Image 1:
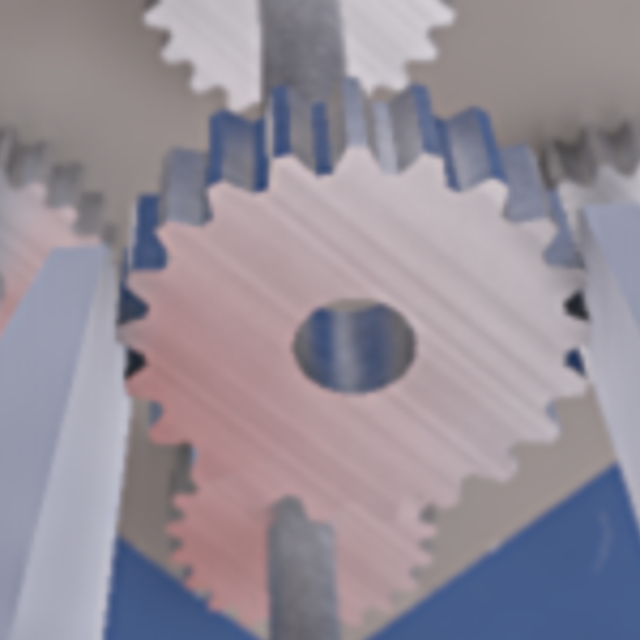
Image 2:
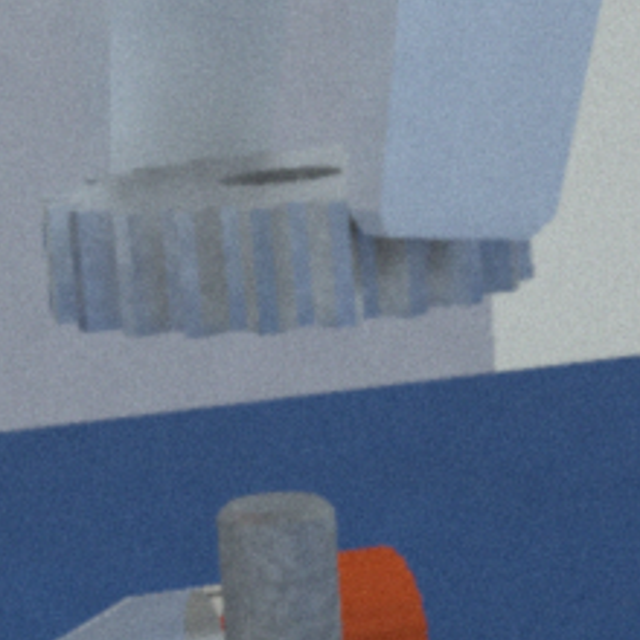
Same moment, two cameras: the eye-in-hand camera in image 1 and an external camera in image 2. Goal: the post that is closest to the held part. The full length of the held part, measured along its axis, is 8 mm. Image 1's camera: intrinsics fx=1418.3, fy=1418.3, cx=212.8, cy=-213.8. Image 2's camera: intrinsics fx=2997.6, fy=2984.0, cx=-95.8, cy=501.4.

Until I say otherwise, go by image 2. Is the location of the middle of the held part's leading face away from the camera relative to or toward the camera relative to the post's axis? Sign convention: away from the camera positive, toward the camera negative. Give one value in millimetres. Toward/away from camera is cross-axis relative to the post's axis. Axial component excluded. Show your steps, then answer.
Image 2: leading end at [289, 292], post at [274, 502]
Image 1: leading end at [346, 265], post at [308, 156]
Let g be the gap along the axis, d the offset away from image 2's camera, and s the offset to the right in image 2
s ≈ 1.9 mm
In image 2 it looks 14.4 mm out along the axis: 0.98 g + 0.21 d = 14.4
In image 1 it looks 2.4 mm across the axis (right is positive): -0.89 d + 0.46 s = 2.4
Solving: g = 15.1 mm, d = -1.7 mm
Answer: -1.7
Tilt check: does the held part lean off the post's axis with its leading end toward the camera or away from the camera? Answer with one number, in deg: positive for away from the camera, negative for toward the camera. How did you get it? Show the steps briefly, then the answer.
If it were straight, the held part would be seen about 82° from end-on
It's seen about 81° from end-on
Its rear end leans 82 - 81 = 1° toward the camera, so its leading end points away from the camera
Answer: 1
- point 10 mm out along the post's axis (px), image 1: [313, 232]
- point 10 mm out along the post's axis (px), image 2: [266, 363]
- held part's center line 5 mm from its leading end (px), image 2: [283, 221]
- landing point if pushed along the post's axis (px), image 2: [302, 505]
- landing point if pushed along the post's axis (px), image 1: [336, 146]
